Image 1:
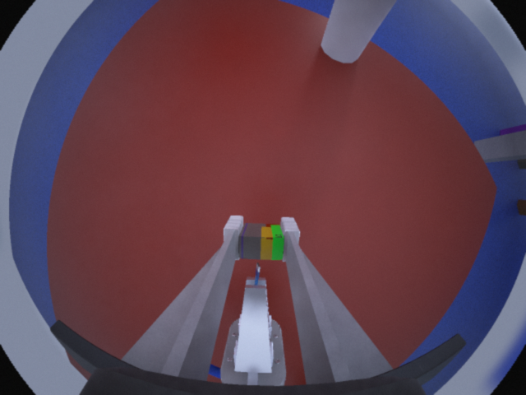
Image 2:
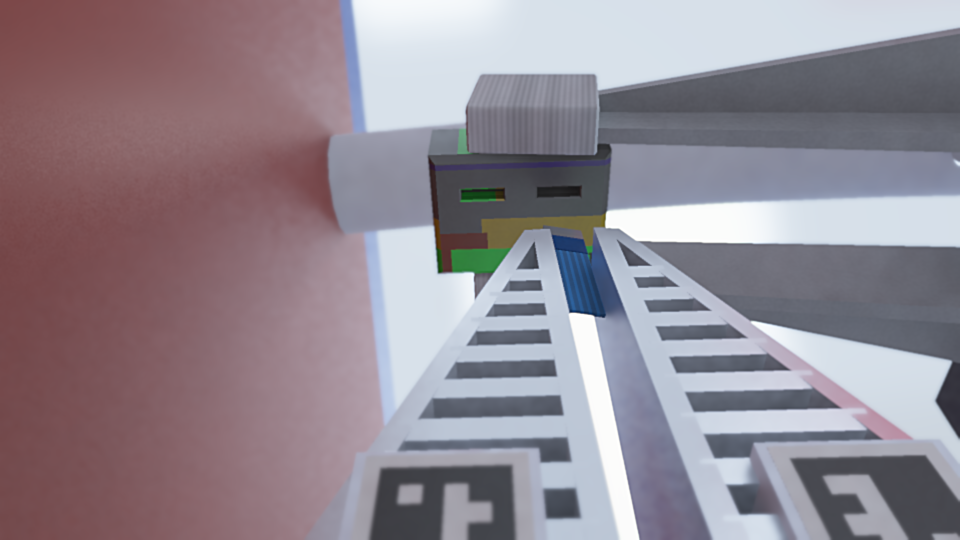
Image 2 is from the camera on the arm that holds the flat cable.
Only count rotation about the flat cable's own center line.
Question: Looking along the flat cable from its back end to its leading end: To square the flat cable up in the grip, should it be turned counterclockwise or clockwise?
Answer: Counterclockwise
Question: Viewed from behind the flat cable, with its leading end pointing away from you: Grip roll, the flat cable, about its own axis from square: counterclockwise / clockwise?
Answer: Clockwise
